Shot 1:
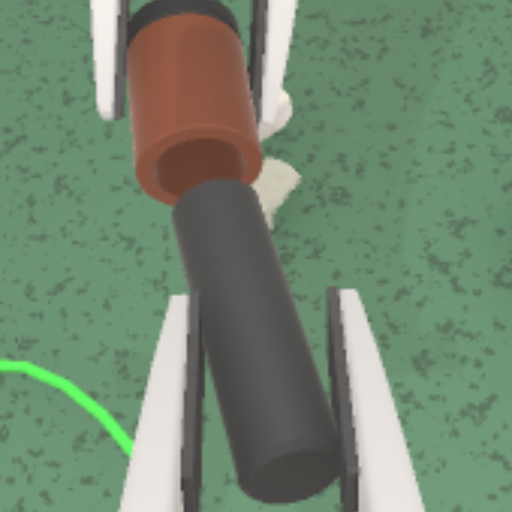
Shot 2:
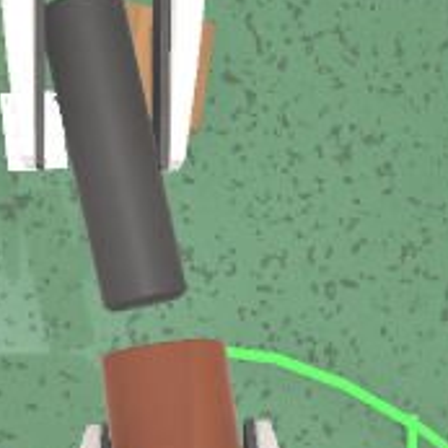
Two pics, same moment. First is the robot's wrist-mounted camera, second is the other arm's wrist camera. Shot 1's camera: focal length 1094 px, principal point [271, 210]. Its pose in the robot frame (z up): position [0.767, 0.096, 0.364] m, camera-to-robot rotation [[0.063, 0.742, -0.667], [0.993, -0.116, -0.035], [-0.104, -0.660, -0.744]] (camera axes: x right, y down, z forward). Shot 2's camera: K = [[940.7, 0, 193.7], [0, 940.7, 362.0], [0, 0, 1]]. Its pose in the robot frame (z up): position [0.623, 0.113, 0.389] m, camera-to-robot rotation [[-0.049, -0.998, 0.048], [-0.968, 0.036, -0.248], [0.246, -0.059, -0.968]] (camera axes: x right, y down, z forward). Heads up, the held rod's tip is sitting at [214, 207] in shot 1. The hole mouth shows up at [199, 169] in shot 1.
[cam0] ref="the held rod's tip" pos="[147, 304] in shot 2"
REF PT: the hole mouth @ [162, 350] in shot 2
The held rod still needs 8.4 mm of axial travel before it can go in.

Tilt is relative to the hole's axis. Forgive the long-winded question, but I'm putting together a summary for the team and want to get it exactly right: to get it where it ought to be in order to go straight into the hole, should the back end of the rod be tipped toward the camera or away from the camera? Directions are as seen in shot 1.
Away
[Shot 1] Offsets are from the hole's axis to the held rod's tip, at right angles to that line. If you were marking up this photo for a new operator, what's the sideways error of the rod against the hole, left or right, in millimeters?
Right, 1.6 mm
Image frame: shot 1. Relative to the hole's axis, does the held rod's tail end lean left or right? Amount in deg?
right, 6°
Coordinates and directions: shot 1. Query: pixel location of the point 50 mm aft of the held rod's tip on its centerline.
[288, 454]
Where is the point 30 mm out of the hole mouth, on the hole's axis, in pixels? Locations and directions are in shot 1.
[219, 313]
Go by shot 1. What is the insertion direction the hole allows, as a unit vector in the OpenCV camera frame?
[-0.14, -0.78, 0.61]
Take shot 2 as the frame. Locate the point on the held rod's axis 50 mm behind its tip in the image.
[85, 26]
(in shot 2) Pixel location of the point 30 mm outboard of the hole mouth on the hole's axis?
[140, 185]
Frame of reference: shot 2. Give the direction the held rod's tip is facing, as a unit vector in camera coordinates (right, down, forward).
[0.22, 0.98, 0.03]
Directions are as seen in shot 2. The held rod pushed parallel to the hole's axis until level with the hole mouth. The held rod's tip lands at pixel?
[153, 351]
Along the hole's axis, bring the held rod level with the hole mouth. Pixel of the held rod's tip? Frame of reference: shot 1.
[209, 170]
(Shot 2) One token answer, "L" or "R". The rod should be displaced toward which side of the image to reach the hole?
R
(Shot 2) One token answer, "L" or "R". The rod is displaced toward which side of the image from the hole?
L
